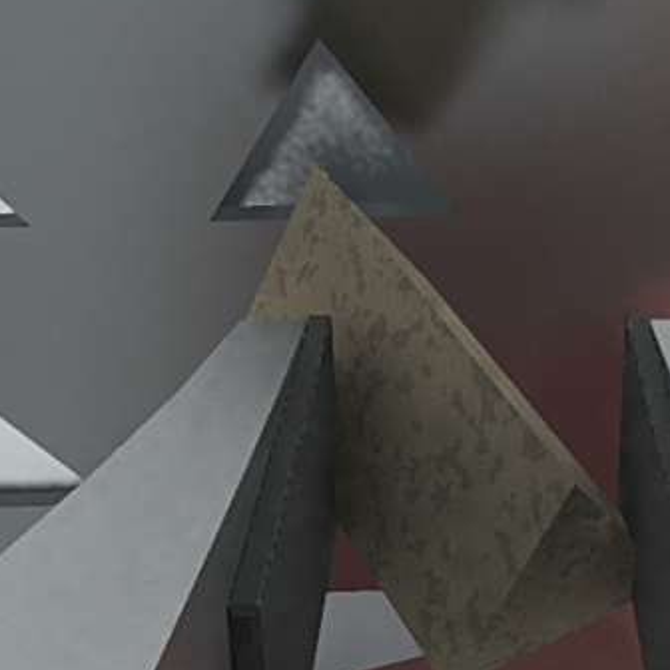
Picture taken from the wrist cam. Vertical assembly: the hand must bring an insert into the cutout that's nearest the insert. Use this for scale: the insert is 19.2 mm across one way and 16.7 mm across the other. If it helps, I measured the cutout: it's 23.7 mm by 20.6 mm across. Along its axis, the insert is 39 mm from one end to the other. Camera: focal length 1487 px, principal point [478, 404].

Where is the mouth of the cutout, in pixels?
[329, 162]
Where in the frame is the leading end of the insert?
[326, 269]
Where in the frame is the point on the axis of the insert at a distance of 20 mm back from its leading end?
[439, 418]
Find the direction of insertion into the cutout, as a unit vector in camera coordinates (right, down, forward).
[-0.05, -0.77, 0.64]
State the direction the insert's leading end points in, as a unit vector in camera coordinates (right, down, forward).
[-0.50, -0.63, 0.60]
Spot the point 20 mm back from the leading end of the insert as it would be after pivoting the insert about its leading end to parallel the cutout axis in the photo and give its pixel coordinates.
[322, 455]
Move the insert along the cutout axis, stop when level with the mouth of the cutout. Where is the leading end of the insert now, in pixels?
[328, 158]
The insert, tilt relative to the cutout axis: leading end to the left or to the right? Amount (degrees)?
26 degrees left
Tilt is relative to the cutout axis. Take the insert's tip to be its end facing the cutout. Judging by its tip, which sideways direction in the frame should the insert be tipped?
Right
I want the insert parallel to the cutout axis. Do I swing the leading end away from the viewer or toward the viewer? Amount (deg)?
6 degrees toward
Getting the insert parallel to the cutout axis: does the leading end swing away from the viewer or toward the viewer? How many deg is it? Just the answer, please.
6 degrees toward
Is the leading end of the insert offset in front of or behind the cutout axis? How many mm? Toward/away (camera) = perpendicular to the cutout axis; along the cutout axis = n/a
0.5 mm in front
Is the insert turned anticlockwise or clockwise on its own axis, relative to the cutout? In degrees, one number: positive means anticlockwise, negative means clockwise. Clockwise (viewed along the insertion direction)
0
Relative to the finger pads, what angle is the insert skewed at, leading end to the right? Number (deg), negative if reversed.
-30
